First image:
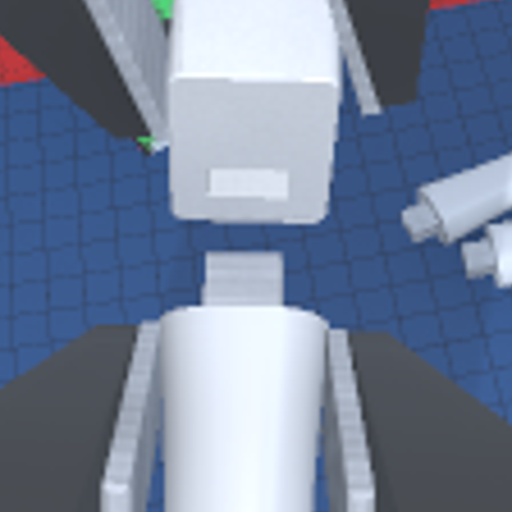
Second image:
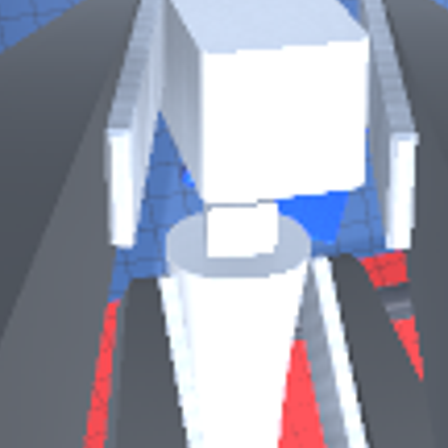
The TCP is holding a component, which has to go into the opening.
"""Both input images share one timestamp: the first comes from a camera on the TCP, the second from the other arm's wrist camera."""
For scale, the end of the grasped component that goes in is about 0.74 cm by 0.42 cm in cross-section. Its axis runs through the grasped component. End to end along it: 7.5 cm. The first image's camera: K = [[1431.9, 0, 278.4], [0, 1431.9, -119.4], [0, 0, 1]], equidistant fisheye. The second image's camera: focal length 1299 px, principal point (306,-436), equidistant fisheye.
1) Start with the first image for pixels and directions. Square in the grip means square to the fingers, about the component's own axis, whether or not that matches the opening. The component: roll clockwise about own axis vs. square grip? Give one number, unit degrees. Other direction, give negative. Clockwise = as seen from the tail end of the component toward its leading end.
-4
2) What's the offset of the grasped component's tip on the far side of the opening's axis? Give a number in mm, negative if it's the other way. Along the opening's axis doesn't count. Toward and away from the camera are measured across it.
0.0
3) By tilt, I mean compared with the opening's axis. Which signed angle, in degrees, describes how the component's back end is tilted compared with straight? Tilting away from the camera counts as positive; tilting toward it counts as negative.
+9°
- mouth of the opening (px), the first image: (247,183)
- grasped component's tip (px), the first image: (245,261)
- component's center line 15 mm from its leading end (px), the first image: (240,406)
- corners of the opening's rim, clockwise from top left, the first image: (206,168), (289,170), (286,198), (206,195)
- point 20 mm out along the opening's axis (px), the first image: (242,357)
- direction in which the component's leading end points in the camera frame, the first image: [0.02, -0.80, 0.60]
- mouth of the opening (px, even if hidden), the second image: (240,123)
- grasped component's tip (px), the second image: (240,196)
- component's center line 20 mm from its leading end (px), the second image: (234,324)
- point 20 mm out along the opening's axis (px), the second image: (240,276)
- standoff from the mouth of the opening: 9.3 mm
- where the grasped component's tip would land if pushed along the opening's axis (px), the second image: (240,123)
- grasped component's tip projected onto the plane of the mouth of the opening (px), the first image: (247,183)
